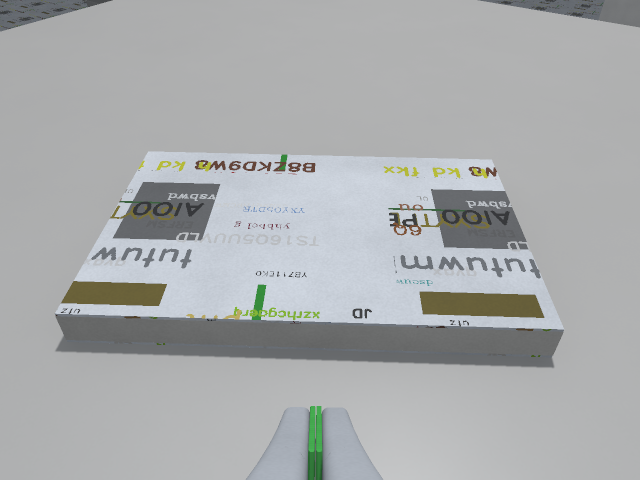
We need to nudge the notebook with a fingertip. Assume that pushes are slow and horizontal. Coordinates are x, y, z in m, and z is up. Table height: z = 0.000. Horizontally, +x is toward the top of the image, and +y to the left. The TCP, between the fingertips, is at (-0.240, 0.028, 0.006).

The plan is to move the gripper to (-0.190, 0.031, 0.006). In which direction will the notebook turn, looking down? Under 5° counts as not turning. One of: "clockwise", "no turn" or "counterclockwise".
no turn

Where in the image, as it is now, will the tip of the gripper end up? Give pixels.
(310, 280)
